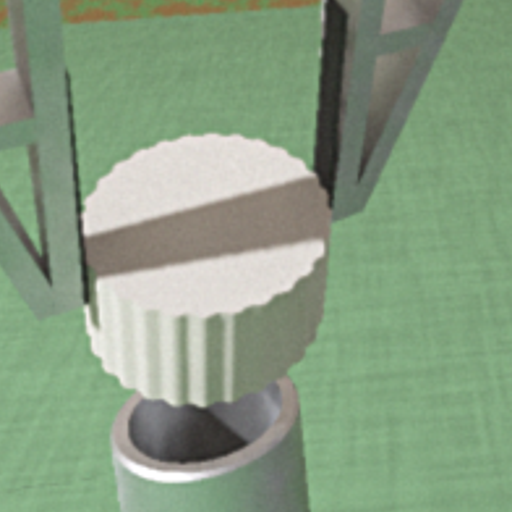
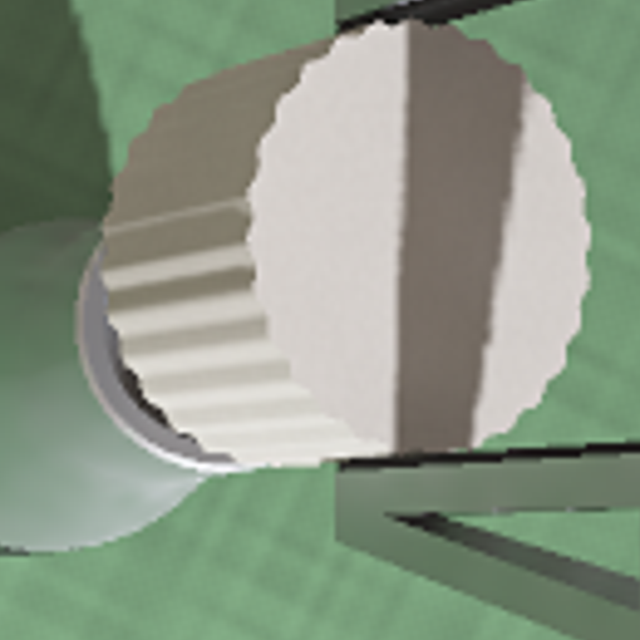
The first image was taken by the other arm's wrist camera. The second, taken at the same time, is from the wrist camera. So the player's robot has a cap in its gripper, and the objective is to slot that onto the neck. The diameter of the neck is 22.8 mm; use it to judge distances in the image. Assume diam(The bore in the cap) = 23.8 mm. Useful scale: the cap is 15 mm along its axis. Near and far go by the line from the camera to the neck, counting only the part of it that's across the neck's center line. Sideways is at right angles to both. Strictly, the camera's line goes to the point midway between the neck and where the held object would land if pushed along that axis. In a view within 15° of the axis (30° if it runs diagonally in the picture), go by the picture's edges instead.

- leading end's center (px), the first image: (208, 302)
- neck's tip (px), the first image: (206, 410)
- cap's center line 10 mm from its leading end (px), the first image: (208, 244)
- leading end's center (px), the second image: (267, 266)
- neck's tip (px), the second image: (226, 322)
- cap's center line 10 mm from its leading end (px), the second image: (371, 247)
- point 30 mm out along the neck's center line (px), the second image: (387, 261)
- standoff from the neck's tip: 0.013 m
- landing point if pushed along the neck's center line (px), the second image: (206, 292)
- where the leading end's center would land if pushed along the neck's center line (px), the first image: (219, 397)

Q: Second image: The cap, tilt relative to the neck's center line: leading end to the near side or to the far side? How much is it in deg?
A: near side, 19 deg

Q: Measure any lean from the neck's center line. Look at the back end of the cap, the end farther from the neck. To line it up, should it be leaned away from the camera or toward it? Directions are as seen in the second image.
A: Toward it

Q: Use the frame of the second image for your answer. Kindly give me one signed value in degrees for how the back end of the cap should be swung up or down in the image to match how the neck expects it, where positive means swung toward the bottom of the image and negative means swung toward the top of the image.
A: -9°

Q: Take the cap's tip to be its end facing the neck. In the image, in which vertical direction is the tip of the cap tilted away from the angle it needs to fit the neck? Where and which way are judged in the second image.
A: Up

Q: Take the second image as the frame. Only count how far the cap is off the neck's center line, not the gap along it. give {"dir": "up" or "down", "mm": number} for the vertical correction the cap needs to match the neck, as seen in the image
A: {"dir": "down", "mm": 3}

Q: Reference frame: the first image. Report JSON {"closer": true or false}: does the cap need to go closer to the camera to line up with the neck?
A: {"closer": true}

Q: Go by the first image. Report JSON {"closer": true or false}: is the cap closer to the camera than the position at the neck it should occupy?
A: {"closer": false}
